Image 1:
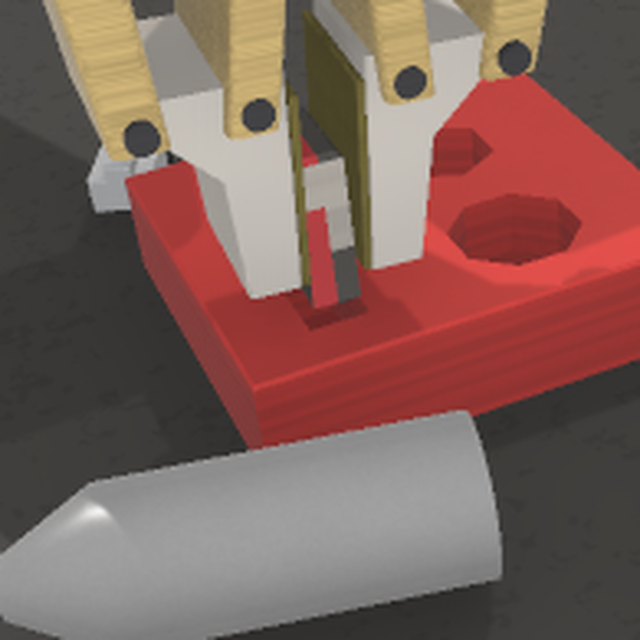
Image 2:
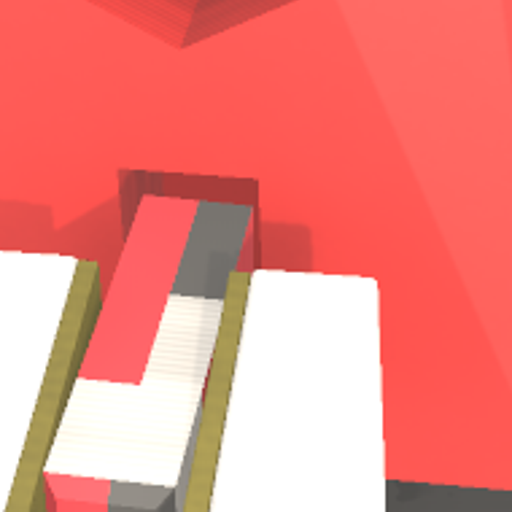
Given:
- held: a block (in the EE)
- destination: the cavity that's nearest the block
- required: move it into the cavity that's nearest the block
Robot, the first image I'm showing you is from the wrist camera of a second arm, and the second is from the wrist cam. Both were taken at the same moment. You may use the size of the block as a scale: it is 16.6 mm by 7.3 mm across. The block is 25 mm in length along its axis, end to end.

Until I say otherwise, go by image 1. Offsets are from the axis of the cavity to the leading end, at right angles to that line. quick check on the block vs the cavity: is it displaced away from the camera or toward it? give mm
away from the camera, 0.9 mm
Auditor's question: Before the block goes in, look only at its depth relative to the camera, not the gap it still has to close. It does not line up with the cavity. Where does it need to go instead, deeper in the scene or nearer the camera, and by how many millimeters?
Nearer the camera, 0.9 mm
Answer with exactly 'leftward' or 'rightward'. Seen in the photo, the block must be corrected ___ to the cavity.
leftward
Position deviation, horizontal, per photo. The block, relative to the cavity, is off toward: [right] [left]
Right
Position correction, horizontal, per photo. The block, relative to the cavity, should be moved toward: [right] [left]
Left
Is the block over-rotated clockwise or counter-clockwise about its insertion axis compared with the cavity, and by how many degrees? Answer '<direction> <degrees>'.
clockwise 2
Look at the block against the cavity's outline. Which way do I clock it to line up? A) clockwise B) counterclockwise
B
